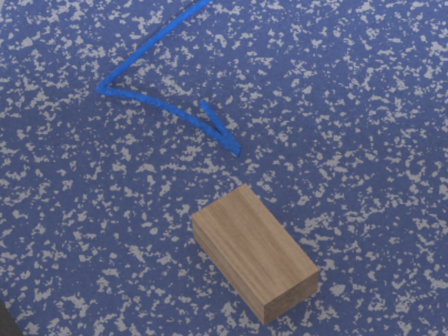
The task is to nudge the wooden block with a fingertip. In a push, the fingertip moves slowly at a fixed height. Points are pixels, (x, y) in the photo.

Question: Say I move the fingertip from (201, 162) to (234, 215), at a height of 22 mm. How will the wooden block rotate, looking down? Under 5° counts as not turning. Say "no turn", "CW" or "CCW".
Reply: no turn
